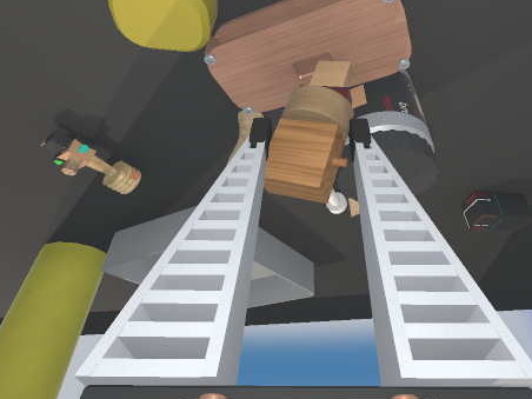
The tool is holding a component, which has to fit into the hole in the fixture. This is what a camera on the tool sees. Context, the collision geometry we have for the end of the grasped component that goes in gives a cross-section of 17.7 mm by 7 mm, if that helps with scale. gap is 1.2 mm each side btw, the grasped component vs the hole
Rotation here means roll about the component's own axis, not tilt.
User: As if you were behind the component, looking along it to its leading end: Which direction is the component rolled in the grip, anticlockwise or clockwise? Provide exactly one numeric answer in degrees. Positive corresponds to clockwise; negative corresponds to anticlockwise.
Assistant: -16.0

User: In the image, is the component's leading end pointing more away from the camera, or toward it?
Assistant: Away

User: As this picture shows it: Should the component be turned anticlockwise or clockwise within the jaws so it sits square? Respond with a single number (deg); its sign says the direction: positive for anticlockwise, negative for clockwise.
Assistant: -16.0
